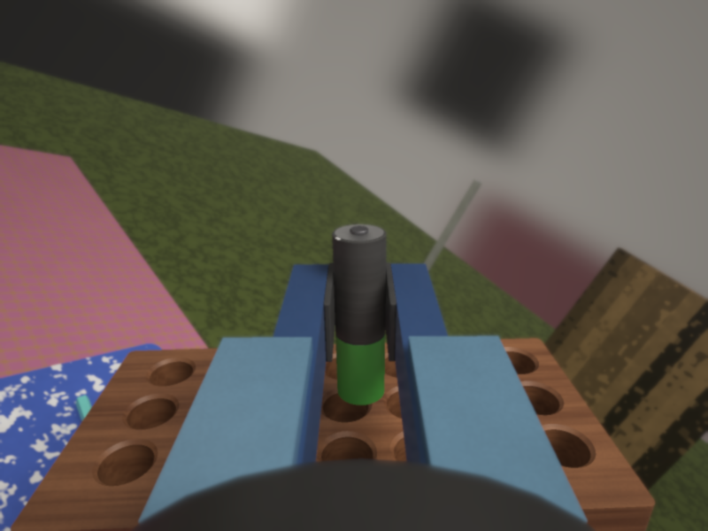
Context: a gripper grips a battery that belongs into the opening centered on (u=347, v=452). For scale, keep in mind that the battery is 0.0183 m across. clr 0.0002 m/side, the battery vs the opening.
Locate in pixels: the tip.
(361, 390)
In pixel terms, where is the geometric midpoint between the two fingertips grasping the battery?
(359, 288)
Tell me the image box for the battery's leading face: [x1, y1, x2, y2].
[337, 376, 384, 405]
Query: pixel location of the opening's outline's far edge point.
(347, 433)
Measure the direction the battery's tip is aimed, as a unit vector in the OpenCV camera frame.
[0.01, 0.92, 0.40]
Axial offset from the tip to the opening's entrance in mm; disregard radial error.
11.5 mm
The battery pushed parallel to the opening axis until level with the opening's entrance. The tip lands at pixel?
(361, 413)
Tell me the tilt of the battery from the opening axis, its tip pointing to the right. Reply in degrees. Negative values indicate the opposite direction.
0
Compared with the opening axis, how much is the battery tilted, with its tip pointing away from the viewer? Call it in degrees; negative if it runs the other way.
-1
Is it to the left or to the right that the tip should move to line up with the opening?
left
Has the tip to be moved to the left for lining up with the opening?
yes
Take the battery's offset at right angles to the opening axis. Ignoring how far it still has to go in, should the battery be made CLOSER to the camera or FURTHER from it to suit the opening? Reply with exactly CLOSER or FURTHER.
CLOSER
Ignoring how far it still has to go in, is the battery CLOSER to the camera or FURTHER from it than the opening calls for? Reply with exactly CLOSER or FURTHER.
FURTHER
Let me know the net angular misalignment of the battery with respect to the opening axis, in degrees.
1 degree
